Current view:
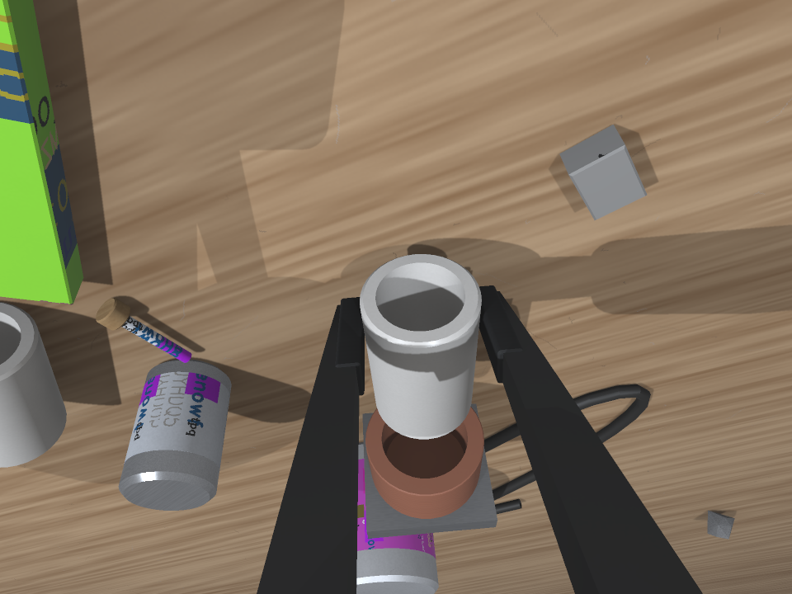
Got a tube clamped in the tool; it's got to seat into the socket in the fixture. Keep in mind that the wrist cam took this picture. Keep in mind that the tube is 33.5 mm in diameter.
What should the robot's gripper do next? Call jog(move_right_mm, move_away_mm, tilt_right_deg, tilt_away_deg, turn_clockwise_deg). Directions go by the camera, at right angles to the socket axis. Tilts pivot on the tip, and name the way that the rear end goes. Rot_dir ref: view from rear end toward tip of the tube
jog(-0.1, 0.0, 0, 0, 0)
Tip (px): (423, 394)
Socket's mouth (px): (424, 436)
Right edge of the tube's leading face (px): (471, 393)
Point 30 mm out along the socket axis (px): (423, 398)
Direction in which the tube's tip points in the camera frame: [0.05, 0.64, 0.76]
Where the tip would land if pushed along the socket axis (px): (424, 436)
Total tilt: 0°
